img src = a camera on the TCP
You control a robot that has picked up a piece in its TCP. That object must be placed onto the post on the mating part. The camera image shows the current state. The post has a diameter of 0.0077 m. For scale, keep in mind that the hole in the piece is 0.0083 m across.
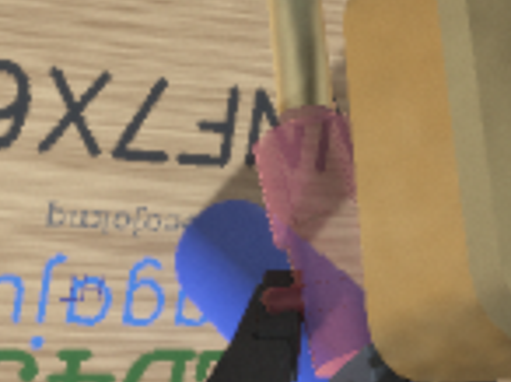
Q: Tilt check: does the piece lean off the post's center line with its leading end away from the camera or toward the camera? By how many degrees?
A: away, 5 deg
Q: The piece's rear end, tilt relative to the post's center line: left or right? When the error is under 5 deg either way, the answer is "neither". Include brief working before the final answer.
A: Leading end at (305, 136)
30 mm back along its center line: (361, 357)
If it were straight, that would be at (328, 367)
The difference has a component of 33.8 px right
At about 8.1 px/mm, that's 33.8 / 8.1 = 4.2 mm
Its rear end leans asin(4.2 / 30) = 8° that way, so its leading end points left
=> right
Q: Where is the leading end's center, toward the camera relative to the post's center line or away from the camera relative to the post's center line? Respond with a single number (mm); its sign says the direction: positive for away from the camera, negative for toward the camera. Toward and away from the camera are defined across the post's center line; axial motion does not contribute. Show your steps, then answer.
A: Leading end at (305, 136), post at (306, 115)
Gap along the axis ≈ 2.6 mm
Pushed straight on, it lands at (303, 118)
Its miss has a component of 3.5 px away from the camera
Scale that way ≈ 2.46 px/mm
Offset = 3.5 / 2.46 = 1.4 mm
=> +1.4
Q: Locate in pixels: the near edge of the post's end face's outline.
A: (305, 105)
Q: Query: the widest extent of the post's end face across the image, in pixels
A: 57 px
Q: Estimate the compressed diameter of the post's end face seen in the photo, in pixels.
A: 19 px
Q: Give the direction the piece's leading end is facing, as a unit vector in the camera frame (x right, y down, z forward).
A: [-0.25, -0.82, 0.52]
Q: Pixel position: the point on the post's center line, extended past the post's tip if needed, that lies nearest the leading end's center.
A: (308, 133)
